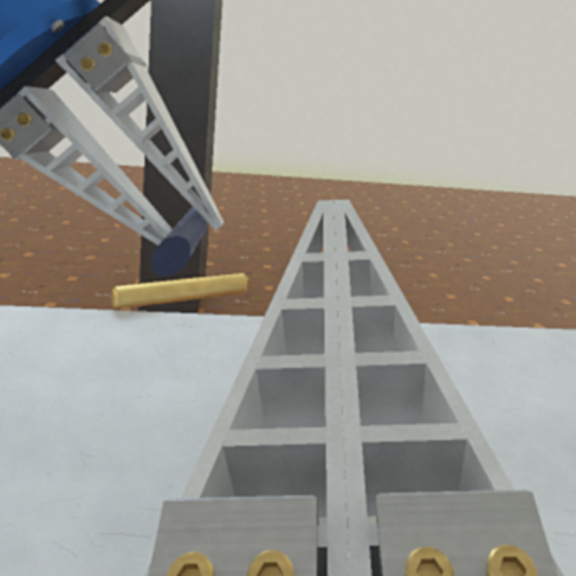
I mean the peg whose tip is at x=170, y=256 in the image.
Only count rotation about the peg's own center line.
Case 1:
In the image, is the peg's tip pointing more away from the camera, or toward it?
Toward
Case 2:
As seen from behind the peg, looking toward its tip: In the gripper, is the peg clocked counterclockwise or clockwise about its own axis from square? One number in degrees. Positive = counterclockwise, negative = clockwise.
-8
